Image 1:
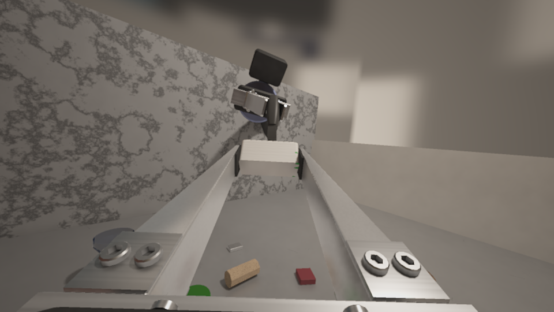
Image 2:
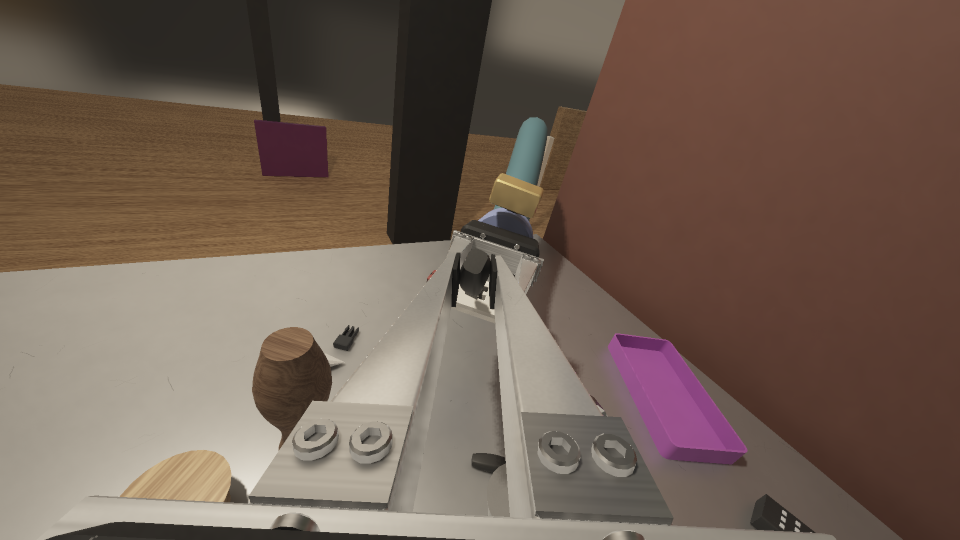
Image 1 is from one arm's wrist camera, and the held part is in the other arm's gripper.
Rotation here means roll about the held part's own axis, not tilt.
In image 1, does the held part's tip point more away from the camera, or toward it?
toward
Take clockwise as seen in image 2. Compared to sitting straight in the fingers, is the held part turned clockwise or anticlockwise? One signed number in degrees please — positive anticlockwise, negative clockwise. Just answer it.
-22.9
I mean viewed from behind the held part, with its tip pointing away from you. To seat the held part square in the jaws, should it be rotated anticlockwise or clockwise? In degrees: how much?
22.9 deg anticlockwise
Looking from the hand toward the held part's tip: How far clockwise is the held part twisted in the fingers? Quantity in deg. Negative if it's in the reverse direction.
22.9
